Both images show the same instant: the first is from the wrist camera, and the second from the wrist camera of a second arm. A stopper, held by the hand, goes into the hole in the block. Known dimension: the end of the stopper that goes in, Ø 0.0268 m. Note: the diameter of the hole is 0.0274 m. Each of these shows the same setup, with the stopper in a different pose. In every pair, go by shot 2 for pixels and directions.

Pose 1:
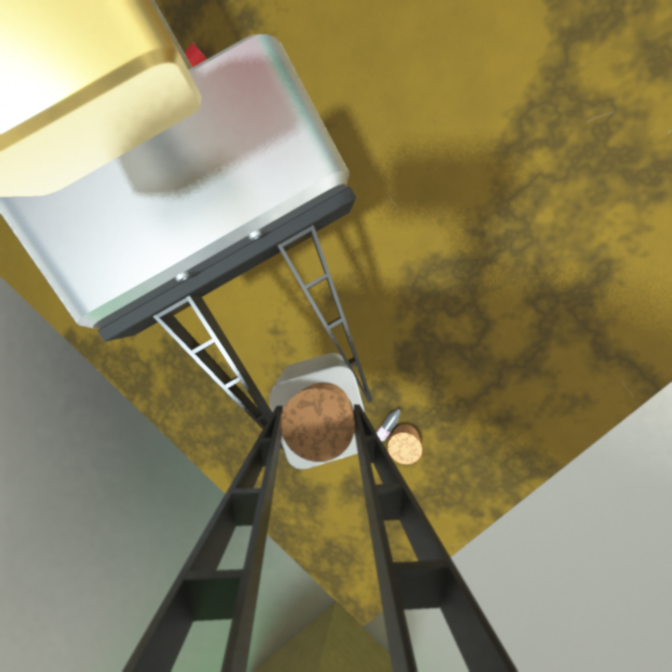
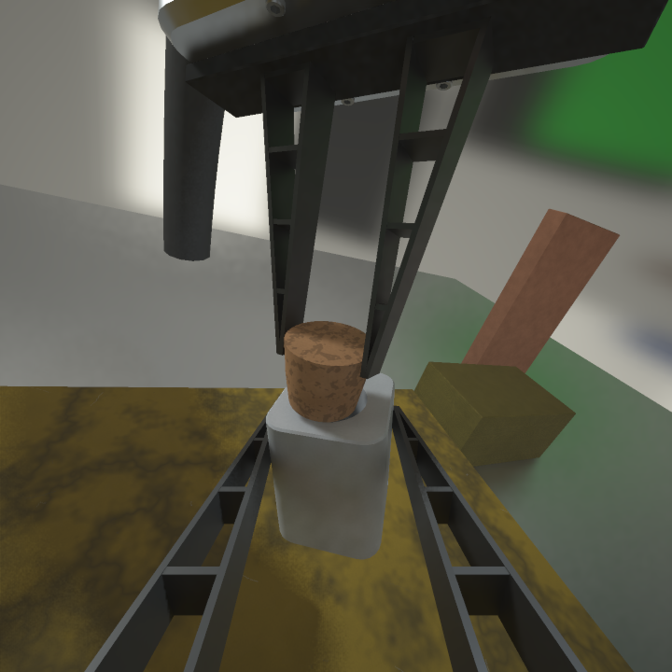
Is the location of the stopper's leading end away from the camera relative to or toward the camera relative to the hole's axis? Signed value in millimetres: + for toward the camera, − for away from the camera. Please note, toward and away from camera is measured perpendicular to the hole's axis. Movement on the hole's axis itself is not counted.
3.4

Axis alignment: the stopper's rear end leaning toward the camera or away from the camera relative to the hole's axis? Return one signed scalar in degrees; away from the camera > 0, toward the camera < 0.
-4.1

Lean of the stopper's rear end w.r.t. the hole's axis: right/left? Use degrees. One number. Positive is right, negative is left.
7.1

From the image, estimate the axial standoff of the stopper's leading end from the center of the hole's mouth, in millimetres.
2.2 mm

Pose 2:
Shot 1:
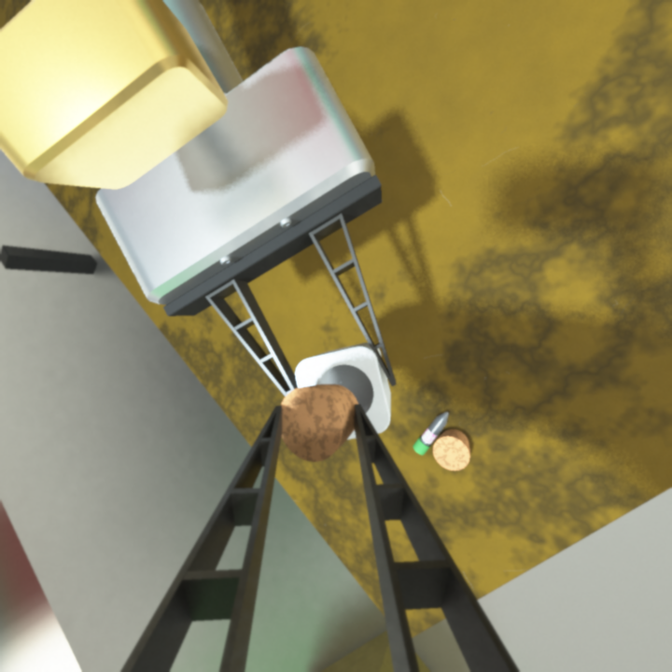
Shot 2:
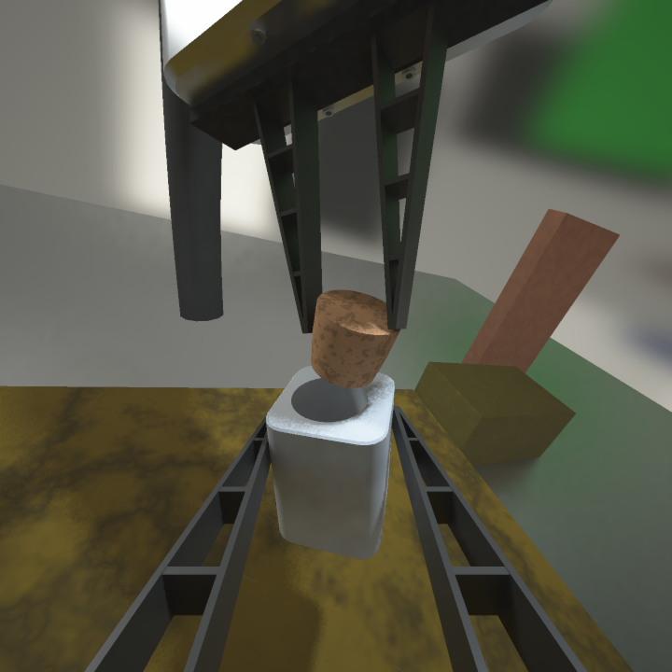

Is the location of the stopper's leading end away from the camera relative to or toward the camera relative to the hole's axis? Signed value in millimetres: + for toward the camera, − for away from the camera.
-3.8

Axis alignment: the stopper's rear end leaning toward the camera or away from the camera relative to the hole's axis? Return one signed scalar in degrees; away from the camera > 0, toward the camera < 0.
-8.3

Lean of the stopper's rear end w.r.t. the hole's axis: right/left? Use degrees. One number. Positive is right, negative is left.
14.0

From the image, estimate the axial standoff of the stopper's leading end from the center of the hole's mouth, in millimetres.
11.0 mm

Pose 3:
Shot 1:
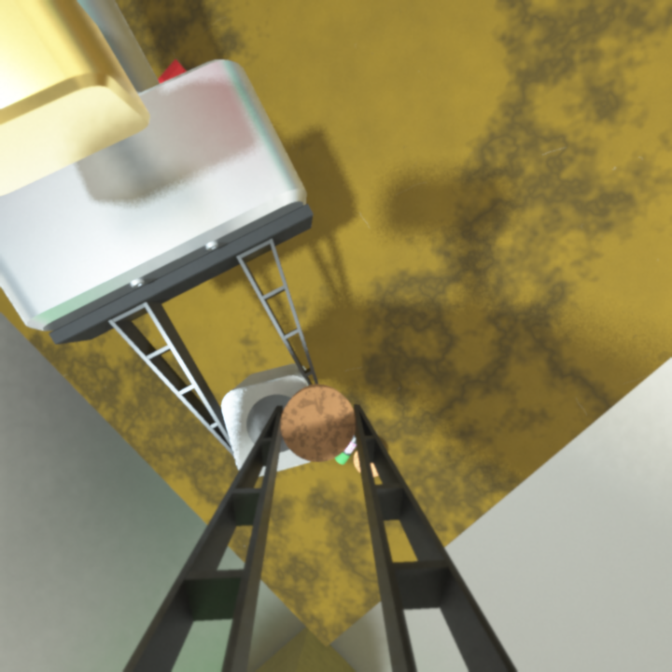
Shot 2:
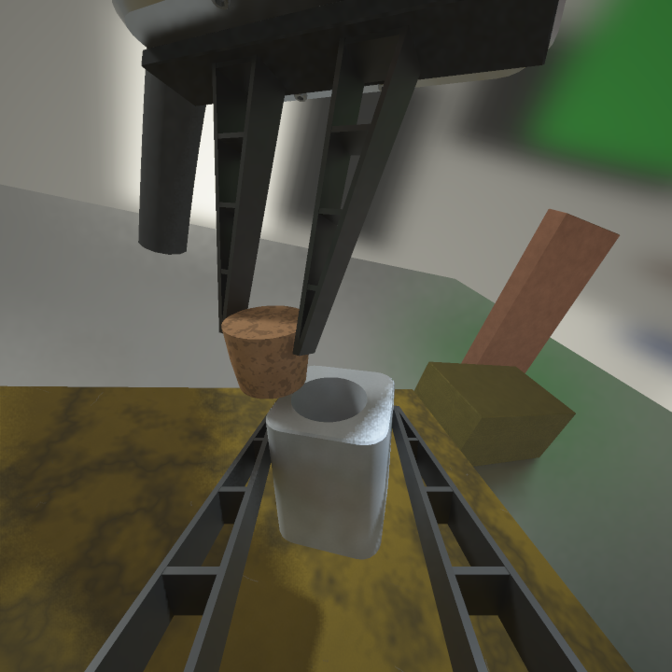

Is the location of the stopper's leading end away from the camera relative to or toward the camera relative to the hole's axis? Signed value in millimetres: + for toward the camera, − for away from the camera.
-4.9

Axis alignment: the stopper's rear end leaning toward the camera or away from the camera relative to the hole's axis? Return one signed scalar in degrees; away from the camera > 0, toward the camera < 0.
-1.5

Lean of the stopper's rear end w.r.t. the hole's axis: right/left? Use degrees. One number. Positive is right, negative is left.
0.1

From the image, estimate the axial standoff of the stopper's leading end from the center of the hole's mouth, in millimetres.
6.6 mm
